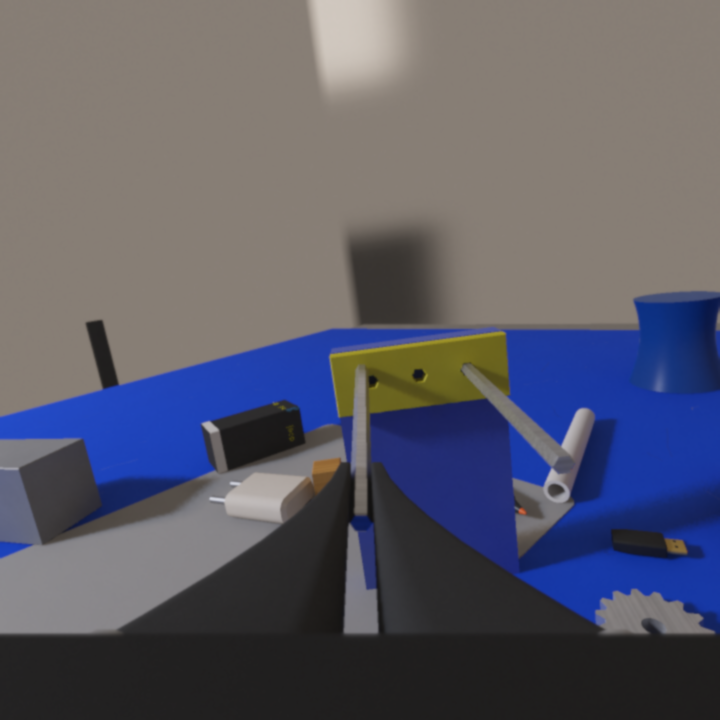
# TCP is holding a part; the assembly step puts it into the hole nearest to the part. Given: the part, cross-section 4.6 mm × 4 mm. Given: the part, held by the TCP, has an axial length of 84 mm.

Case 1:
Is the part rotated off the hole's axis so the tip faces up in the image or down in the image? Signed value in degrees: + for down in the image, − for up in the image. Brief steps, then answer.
Tip at (361, 369)
50 mm back along its center line: (361, 434)
If it were straight, that would be at (362, 415)
The difference has a component of 19.8 px down in the image
At about 3.7 px/mm, that's 19.8 / 3.7 = 5.4 mm
Its rear end leans asin(5.4 / 50) = 6° that way, so its tip points up in the image
Answer: -6
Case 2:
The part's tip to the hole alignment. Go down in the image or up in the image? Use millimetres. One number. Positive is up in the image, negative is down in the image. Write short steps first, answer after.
Tip at (361, 369), hole at (371, 382)
Gap along the axis ≈ 0.3 mm
Pushed straight in, it lands at (361, 369)
Its miss has a component of 12.7 px up in the image
Scale that way ≈ 2.65 px/mm
Offset = 12.7 / 2.65 = 4.8 mm
Answer: -4.8
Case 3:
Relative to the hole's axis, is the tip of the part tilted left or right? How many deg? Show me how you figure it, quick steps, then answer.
Tip at (361, 369)
50 mm back along its center line: (361, 434)
If it were straight, that would be at (362, 415)
The difference has a component of 0.7 px left
At about 3.9 px/mm, that's 0.7 / 3.9 = 0.2 mm
Its rear end leans asin(0.2 / 50) = 0° that way
Answer: 0°
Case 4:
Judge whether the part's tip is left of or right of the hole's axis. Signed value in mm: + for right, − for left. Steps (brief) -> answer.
Tip at (361, 369), hole at (371, 382)
Gap along the axis ≈ 0.3 mm
Pushed straight in, it lands at (361, 369)
Its miss has a component of 9.2 px left
Scale that way ≈ 2.73 px/mm
Offset = 9.2 / 2.73 = 3.4 mm
Answer: -3.4
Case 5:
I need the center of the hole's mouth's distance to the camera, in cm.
16.4 cm
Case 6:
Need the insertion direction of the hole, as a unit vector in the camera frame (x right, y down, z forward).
[0.00, -0.20, 0.98]
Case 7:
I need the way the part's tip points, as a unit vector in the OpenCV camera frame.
[0.00, -0.31, 0.95]
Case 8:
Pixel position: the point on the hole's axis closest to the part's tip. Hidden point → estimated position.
(371, 382)
